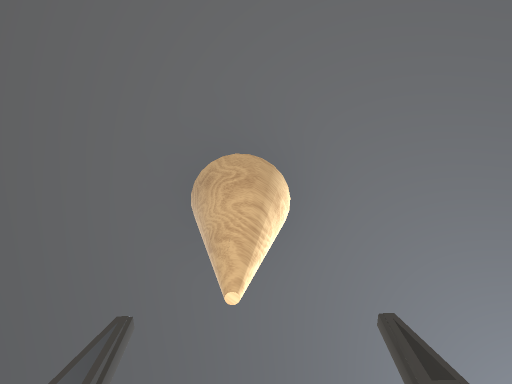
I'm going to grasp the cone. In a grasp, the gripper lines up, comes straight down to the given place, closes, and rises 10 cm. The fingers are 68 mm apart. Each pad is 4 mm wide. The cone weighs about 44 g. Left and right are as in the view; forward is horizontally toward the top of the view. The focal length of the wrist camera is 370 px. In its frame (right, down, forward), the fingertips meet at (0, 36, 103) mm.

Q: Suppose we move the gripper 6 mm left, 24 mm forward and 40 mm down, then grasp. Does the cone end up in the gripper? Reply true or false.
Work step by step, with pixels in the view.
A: Open fingertips: (144, 192) and (333, 190)
Their height above the table: 62 mm
Way in: clear.
Between the pads: nothing. They close 17 mm to the side of it.
Answer: false
